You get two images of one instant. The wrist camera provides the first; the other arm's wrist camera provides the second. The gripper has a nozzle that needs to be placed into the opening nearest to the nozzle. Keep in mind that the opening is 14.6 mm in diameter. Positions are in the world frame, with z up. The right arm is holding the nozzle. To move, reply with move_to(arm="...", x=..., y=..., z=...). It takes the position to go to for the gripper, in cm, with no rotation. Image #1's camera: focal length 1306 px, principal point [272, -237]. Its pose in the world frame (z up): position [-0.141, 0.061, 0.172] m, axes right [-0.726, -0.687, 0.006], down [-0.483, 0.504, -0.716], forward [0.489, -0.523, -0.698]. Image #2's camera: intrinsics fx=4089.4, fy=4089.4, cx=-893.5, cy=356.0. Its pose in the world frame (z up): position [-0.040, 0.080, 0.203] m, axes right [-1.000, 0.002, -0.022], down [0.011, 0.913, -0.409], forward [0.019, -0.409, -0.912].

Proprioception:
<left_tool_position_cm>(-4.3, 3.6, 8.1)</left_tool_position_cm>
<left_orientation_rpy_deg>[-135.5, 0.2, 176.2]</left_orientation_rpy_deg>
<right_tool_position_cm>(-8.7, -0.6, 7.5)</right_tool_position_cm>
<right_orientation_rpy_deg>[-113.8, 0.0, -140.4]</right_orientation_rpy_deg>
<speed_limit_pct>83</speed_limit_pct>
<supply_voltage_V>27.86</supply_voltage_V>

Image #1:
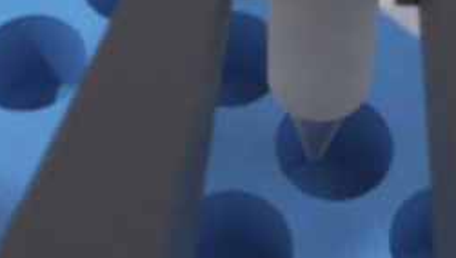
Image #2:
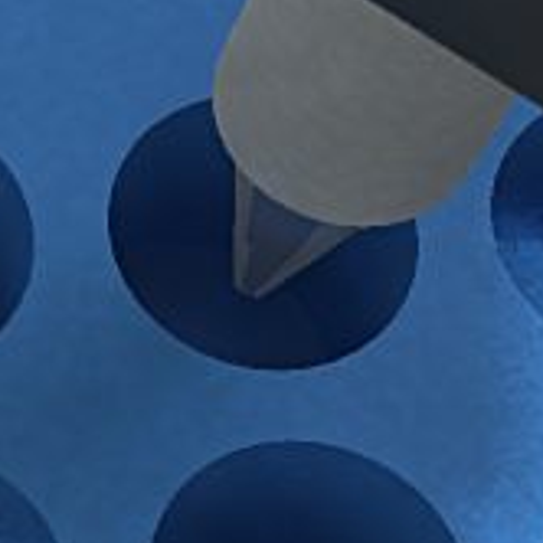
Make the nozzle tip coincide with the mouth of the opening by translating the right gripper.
move_to(arm="right", x=-8.8, y=-0.9, z=7.5)

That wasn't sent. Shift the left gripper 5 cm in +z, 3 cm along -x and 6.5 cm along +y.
move_to(arm="left", x=-7.3, y=10.1, z=13.1)
